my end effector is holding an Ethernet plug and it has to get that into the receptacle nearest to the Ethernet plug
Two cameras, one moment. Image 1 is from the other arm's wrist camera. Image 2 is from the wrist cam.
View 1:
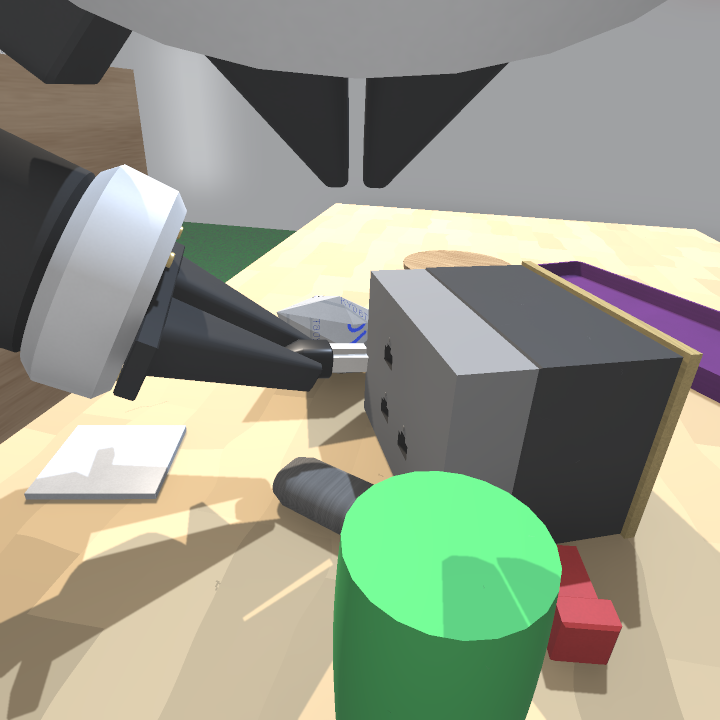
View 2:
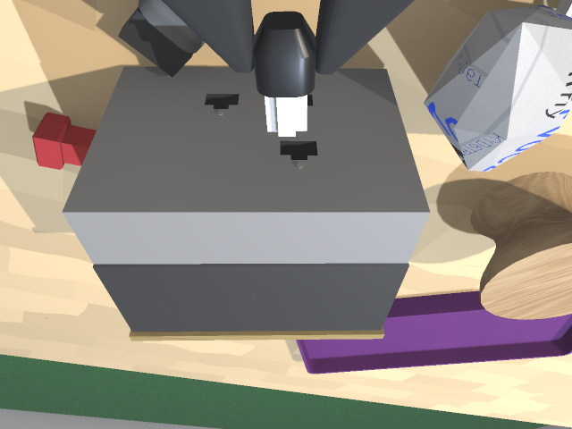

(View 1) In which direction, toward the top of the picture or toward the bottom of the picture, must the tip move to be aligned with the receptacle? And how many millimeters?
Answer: 0.6 mm down
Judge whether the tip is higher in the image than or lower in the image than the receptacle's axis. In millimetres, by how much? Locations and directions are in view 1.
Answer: 0.6 mm higher
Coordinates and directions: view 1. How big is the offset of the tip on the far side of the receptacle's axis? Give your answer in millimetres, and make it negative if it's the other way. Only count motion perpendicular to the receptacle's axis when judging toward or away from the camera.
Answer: -4.8
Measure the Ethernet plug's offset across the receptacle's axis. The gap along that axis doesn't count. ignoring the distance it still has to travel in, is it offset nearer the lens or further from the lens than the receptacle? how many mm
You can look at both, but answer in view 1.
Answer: nearer the lens, 4.8 mm
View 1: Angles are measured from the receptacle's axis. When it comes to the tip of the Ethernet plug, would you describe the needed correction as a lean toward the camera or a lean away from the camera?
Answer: Toward
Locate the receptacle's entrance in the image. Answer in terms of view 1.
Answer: (388, 357)
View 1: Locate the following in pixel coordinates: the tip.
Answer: (364, 358)
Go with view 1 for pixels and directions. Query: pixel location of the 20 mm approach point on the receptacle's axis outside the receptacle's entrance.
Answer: (342, 360)
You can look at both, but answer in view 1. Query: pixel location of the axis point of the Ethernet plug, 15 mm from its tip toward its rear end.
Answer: (328, 358)
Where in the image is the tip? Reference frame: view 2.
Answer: (287, 124)
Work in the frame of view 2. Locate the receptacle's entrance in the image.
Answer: (298, 148)
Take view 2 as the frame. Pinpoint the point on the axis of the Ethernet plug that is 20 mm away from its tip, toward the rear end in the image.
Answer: (285, 66)
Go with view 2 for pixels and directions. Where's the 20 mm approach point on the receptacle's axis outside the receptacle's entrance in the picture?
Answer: (301, 95)
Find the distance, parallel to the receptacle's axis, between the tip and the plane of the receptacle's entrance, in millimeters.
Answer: 11.7 mm
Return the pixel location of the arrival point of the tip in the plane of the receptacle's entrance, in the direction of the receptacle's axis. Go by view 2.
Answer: (286, 153)
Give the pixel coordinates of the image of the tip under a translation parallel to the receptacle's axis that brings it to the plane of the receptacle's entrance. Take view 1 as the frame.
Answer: (391, 356)
